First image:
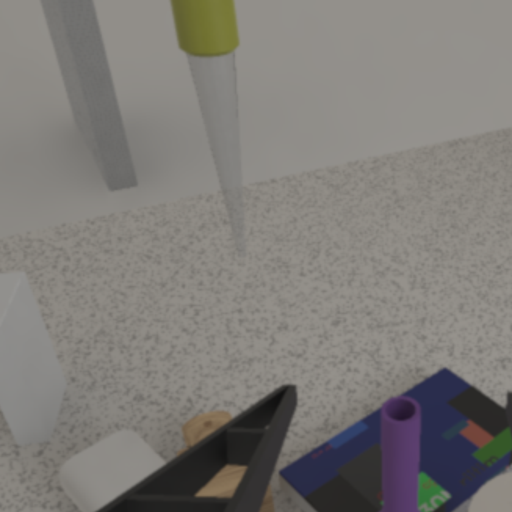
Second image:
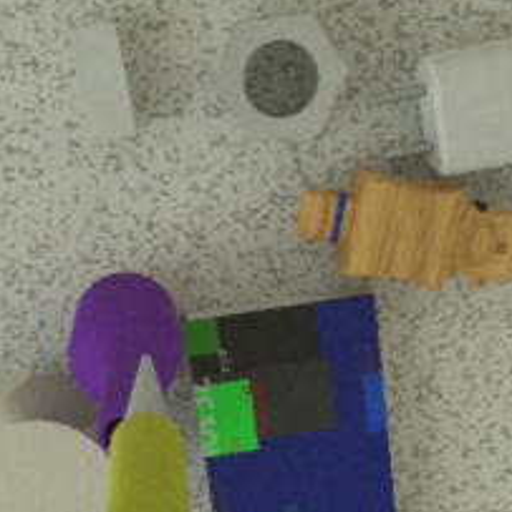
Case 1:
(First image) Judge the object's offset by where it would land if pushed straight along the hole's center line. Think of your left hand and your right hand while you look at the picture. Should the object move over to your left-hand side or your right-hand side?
It should move over to the right-hand side.
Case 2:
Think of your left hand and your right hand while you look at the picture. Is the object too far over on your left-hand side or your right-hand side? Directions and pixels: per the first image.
It's too far over on the left-hand side.
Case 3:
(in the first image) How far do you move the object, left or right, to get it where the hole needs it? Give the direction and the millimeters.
40.9 mm right
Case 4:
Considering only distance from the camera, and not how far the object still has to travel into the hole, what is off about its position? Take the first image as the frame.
It is too close to the camera
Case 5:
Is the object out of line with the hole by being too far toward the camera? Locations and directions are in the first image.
Yes
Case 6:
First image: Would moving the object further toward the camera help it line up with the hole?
No
